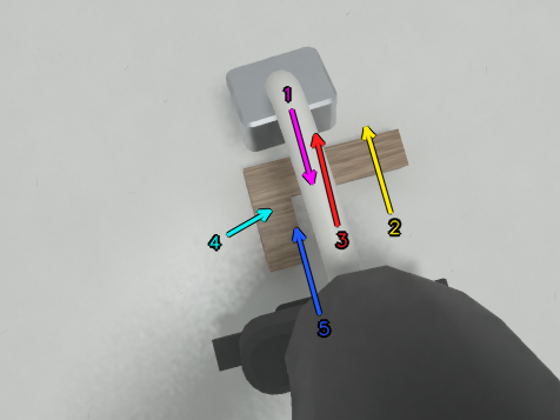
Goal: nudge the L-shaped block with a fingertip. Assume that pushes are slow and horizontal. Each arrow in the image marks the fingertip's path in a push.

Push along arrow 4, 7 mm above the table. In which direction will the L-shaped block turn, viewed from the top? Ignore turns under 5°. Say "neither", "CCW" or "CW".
neither
